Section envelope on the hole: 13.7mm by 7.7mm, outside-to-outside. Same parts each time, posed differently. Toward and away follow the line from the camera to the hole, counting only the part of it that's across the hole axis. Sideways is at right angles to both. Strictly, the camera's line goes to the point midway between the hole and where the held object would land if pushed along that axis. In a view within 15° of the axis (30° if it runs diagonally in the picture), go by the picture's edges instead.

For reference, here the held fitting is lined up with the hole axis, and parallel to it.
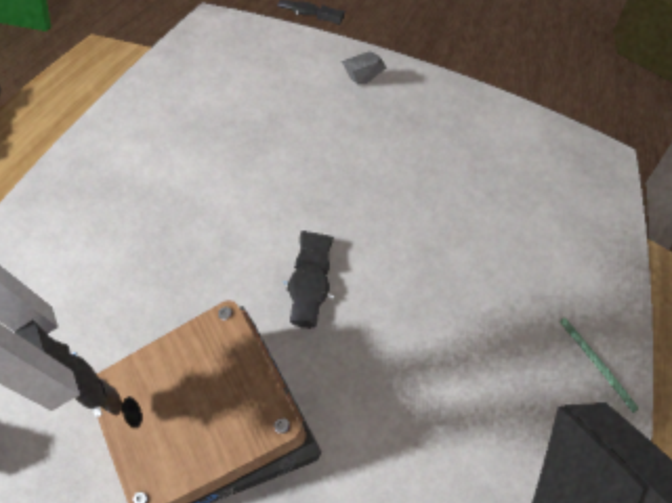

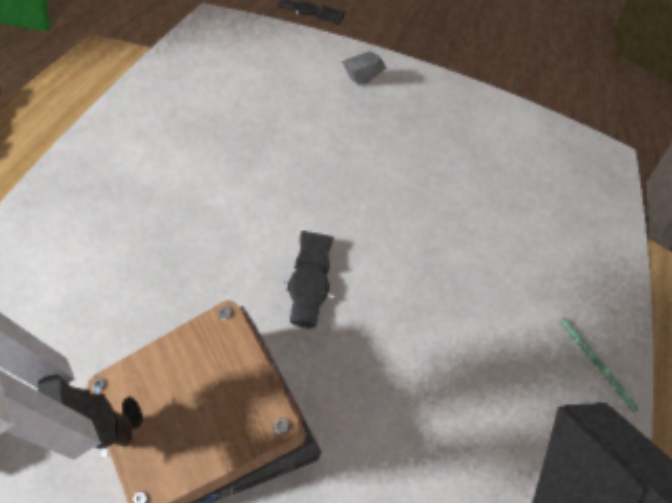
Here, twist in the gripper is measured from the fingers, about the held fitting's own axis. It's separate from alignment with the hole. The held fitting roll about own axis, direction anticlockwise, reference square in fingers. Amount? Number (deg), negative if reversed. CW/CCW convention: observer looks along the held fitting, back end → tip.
-22.2

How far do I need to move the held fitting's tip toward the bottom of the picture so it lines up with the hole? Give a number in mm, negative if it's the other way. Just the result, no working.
-7.3

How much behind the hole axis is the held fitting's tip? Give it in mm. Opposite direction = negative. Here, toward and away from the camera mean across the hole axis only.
-3.3
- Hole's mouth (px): [132, 412]
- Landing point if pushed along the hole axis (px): [128, 433]

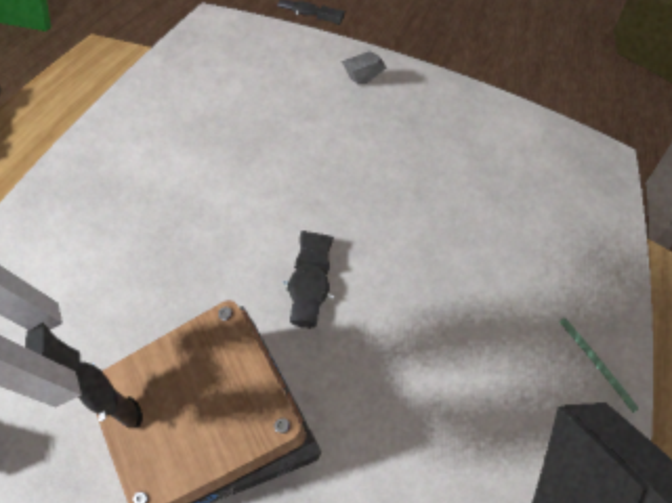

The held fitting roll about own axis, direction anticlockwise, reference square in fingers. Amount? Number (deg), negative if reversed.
+1.7

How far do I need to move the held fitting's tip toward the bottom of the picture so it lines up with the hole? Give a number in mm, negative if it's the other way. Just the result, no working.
-1.2

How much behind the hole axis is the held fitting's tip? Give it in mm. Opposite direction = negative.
-1.6
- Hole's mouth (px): [132, 412]
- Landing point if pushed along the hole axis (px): [133, 417]

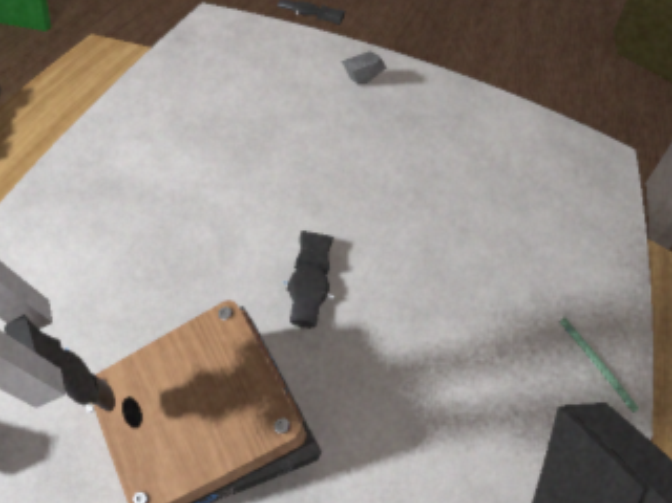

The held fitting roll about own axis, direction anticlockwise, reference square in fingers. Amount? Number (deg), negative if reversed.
+6.8

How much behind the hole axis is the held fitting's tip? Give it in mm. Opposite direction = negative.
+0.2
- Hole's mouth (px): [132, 412]
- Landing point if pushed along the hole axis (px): [131, 412]

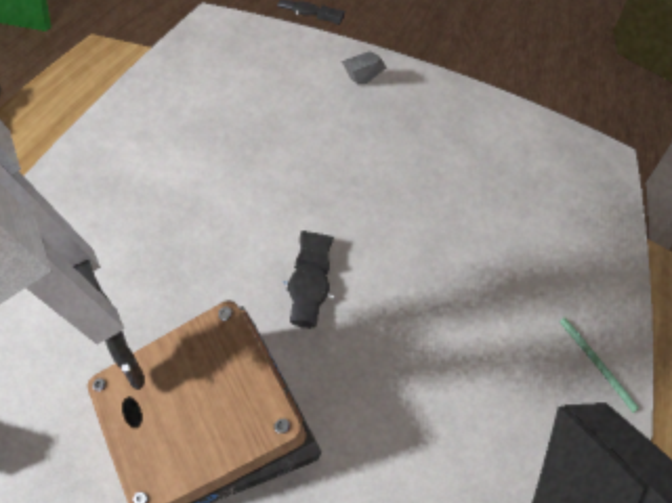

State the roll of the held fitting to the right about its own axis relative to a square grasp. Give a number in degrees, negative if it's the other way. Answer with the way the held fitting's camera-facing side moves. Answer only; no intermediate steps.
-1.4

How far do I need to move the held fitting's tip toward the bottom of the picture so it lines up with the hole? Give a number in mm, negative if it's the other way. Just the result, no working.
+11.4
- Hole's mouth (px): [132, 412]
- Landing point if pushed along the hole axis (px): [145, 384]

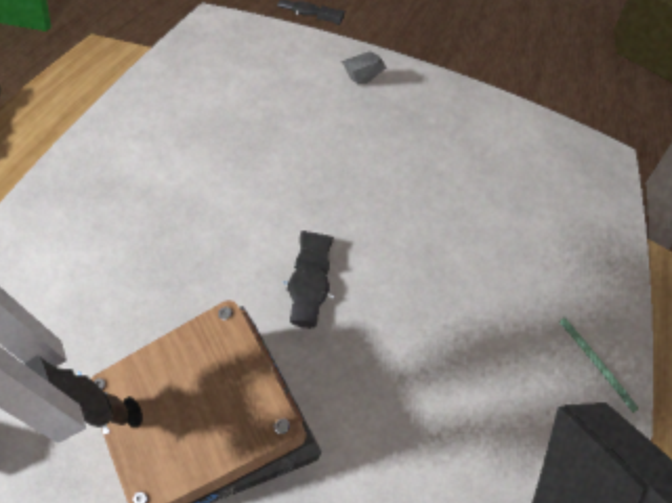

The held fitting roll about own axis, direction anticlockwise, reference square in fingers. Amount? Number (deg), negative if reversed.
-0.5

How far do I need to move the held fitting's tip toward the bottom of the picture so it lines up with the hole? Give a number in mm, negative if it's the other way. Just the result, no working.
-2.0

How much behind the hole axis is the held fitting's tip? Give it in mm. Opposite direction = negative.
+1.2
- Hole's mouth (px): [132, 412]
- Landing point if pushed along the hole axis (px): [126, 415]

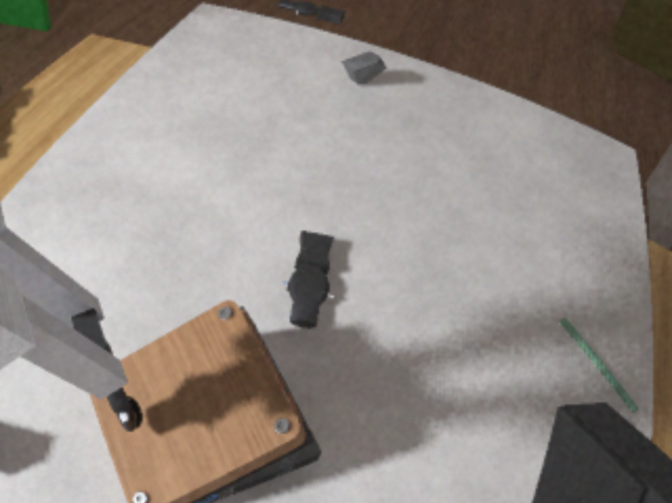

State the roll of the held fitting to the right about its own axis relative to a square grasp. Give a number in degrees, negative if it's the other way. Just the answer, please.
-0.7

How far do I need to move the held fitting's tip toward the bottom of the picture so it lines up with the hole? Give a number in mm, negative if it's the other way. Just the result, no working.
-2.7

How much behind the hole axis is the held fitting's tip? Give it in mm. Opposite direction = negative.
-4.8
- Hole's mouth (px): [132, 412]
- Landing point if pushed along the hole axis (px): [137, 424]

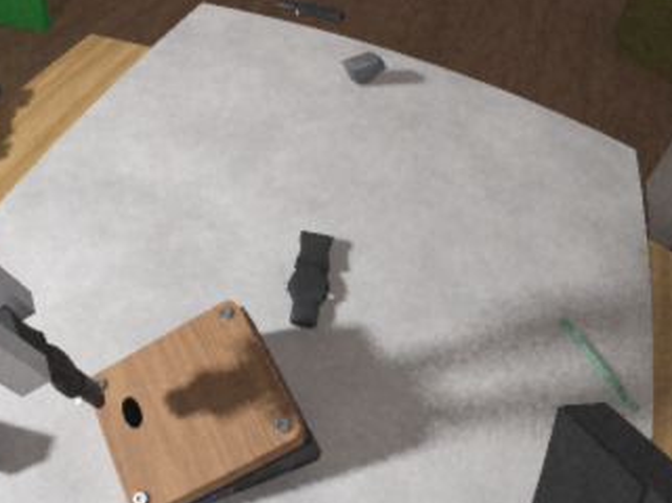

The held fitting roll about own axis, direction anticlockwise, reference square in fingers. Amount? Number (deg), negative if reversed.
+8.3

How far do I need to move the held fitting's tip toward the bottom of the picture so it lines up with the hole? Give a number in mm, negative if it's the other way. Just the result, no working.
-1.4

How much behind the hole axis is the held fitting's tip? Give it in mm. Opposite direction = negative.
+1.0
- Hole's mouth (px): [132, 412]
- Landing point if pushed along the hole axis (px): [128, 414]
